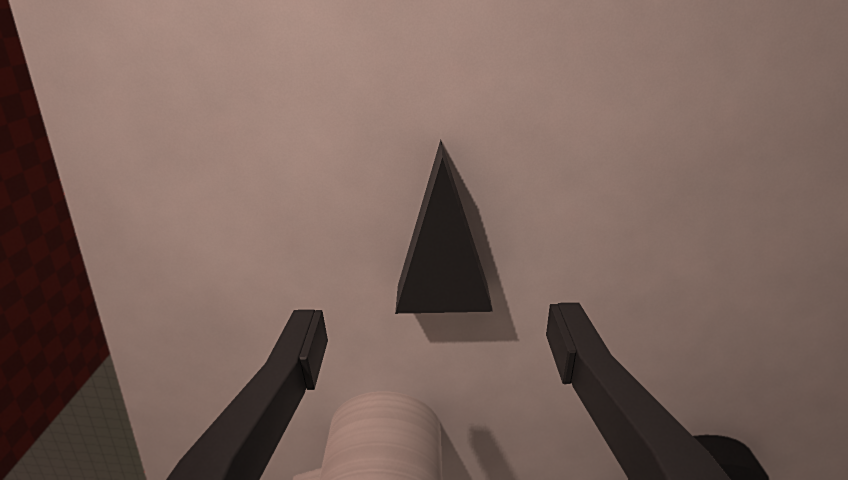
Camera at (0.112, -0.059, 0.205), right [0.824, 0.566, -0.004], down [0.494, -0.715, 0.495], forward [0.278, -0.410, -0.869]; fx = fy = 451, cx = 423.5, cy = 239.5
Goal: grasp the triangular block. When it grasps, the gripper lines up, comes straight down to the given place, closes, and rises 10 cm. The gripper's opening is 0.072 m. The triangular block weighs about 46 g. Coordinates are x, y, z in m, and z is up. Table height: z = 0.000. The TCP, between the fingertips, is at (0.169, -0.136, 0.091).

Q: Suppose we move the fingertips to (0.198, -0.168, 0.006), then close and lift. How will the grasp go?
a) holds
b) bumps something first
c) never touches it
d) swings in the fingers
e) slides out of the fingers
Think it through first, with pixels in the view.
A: Open fingertips: (375, 282) and (509, 279)
Their height above the table: 0.006 m
Way in: clear.
The fingers overlap it by 0.019 m from their tips.
Width at the pads: 0.049 m
Once gripped, the pads press on it about 15° from head-on.
Weight: about 46 g
Center of mass: (442, 253), 0.024 m horizontally from the middle of where it's gripped
The pads can hold that.
Answer: a
